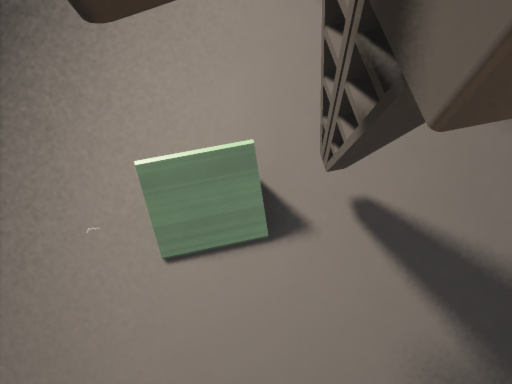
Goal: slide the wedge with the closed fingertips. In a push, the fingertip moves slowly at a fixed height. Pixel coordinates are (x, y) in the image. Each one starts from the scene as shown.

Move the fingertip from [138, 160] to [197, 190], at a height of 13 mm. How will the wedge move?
It slides, and turns counterclockwise by about 25° (seen from above).

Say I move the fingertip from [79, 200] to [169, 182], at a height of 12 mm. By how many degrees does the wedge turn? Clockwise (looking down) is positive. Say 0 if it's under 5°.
9

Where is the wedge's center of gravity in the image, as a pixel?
[205, 196]

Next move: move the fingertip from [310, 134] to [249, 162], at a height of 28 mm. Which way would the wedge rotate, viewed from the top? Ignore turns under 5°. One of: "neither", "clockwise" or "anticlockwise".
neither

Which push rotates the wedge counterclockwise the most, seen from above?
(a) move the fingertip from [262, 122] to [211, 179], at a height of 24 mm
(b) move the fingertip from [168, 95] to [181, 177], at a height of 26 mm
(b)
